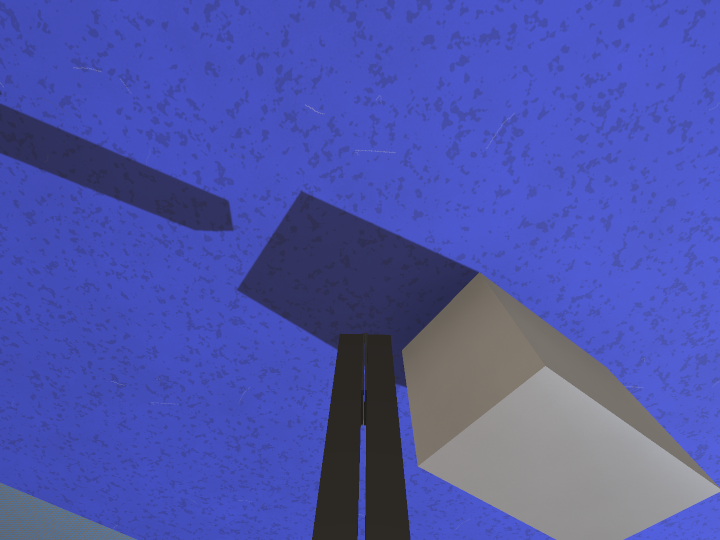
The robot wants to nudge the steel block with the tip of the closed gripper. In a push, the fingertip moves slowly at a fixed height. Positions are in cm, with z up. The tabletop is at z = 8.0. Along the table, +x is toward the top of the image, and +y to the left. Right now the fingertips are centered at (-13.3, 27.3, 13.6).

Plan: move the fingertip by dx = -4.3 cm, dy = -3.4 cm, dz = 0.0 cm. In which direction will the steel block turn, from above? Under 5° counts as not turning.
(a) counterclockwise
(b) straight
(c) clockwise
a

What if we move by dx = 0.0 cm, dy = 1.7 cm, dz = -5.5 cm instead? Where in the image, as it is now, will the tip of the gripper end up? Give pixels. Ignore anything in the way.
(332, 280)

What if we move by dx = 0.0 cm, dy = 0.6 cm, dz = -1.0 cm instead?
(349, 331)

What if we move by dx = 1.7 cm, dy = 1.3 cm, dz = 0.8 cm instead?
(323, 322)
